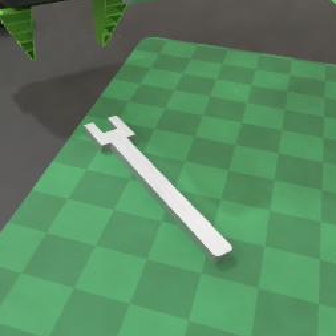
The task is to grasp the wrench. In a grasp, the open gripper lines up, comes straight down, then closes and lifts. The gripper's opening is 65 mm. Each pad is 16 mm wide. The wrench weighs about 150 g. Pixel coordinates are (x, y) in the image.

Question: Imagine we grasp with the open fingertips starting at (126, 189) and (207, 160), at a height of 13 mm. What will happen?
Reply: The fingers miss it, and close on air.
